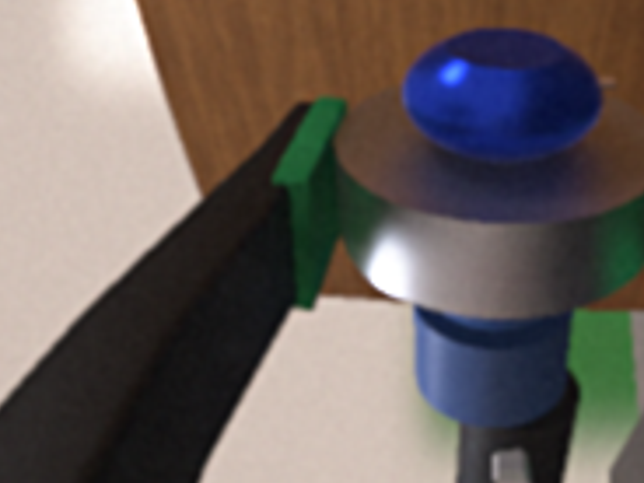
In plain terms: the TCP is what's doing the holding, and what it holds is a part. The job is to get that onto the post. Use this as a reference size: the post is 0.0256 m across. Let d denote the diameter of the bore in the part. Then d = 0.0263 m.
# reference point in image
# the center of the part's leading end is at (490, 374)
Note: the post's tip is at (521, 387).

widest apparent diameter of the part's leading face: 150 px
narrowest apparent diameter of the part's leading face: 100 px
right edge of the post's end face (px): (581, 393)
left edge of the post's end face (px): (462, 380)
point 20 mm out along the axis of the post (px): (530, 316)
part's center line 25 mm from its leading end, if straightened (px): (499, 281)
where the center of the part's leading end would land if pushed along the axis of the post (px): (489, 385)
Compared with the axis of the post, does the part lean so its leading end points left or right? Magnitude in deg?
2° right
